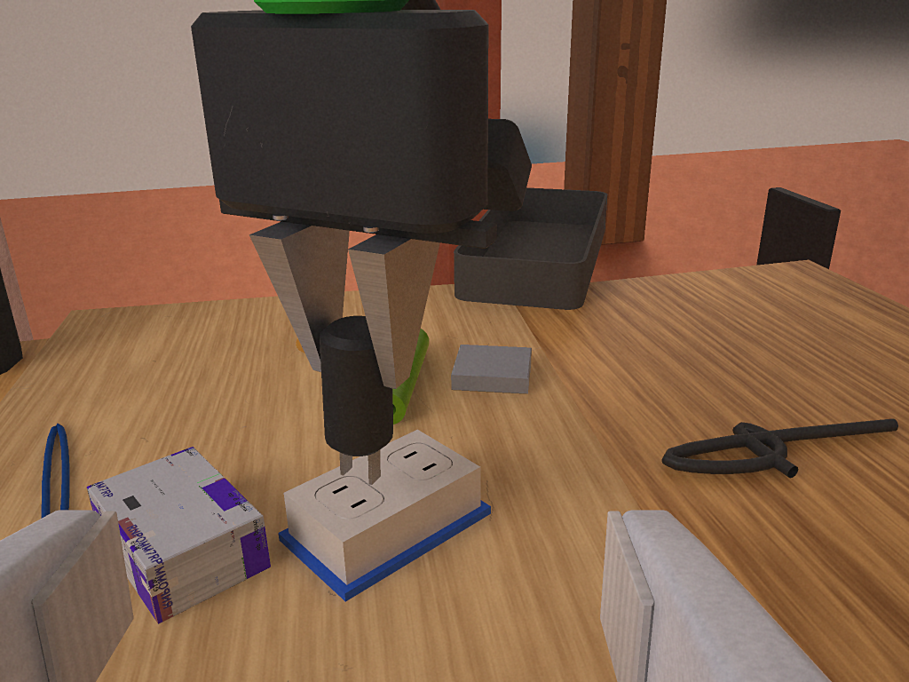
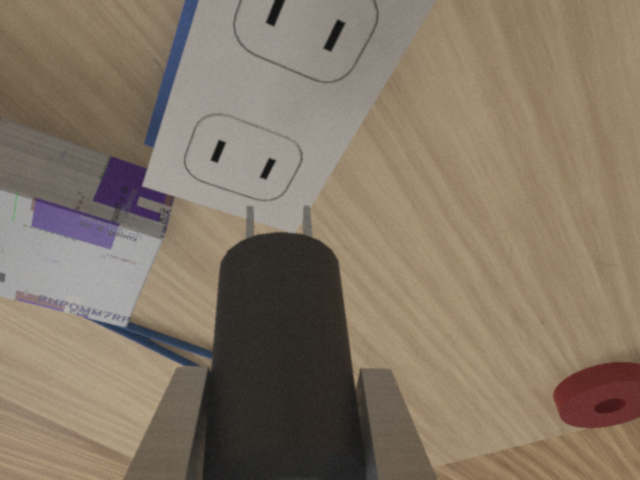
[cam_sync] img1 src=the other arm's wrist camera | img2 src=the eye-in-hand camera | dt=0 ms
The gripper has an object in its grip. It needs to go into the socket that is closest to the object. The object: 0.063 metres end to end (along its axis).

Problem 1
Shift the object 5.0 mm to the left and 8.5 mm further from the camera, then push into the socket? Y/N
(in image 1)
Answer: No. Tilt the object's back end 2° to the left, pivoting on its tip. Twist it 22° clockwise, as seen from its back end. Then make that move, and guide it straight in.
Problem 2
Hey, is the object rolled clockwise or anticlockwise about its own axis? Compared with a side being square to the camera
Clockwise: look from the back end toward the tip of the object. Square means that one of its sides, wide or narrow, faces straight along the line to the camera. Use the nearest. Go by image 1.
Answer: clockwise
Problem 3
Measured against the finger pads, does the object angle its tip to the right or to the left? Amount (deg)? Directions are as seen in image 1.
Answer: left, 3°
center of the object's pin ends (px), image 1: (360,476)
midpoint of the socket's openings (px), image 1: (349,496)
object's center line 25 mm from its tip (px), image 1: (358,420)
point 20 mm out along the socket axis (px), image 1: (345,454)
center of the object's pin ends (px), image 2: (278,215)
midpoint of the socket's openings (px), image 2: (243,160)
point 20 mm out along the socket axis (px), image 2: (236,215)
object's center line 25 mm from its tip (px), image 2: (280,300)
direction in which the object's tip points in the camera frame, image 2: [-0.07, -0.70, 0.71]
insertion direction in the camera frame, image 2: [-0.03, -0.71, 0.71]
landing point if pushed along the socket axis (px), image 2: (280,174)
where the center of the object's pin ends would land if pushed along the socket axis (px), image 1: (363,507)
